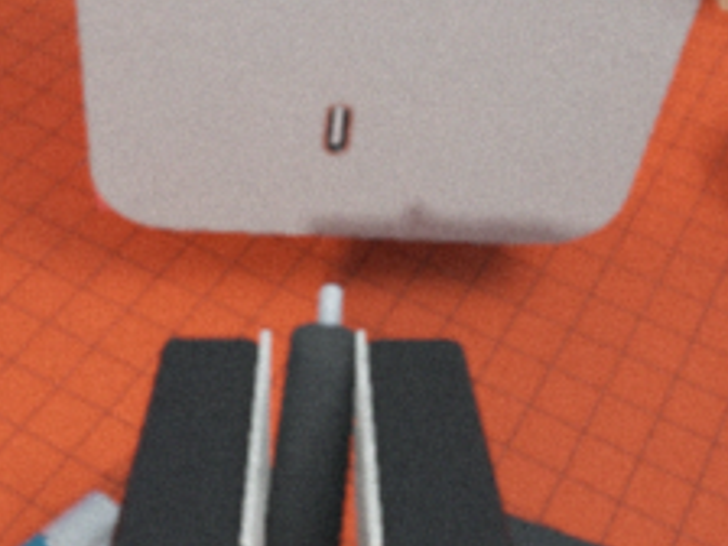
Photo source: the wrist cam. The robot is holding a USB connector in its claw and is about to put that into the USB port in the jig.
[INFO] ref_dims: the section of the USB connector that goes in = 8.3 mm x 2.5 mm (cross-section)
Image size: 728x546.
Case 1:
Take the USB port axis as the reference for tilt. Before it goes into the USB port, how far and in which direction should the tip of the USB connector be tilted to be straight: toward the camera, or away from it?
6° away from the camera
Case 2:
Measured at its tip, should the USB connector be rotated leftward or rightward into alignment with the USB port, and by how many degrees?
Leftward, 7°
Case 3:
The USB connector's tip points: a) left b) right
b
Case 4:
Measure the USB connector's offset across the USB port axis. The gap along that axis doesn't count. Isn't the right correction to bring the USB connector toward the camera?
No
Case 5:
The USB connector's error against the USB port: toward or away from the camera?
Toward
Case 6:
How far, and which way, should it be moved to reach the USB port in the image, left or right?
1.5 mm right
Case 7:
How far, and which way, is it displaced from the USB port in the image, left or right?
1.5 mm left
